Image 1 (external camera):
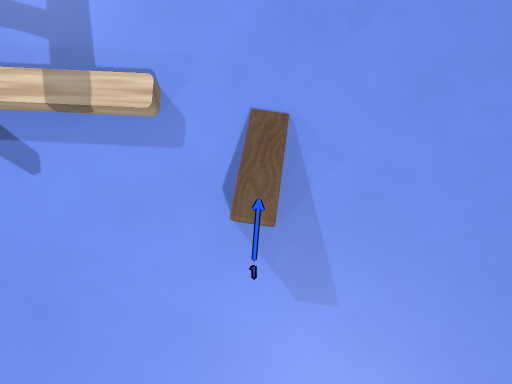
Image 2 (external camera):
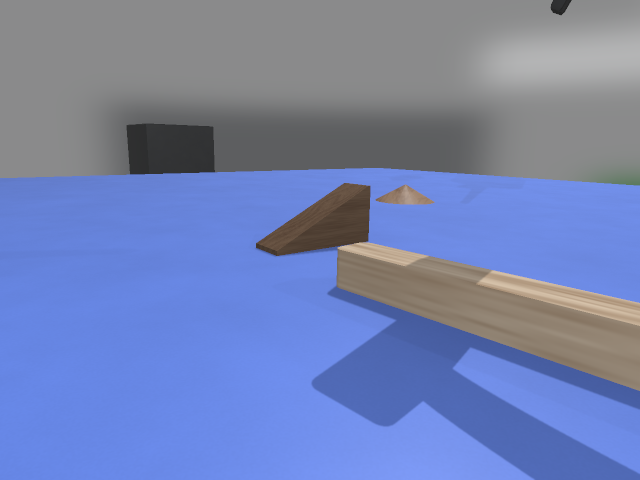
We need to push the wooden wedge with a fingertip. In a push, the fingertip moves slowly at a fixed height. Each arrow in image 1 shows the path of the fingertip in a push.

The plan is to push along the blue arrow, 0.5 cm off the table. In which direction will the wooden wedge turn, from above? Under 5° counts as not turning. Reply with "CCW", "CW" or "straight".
straight
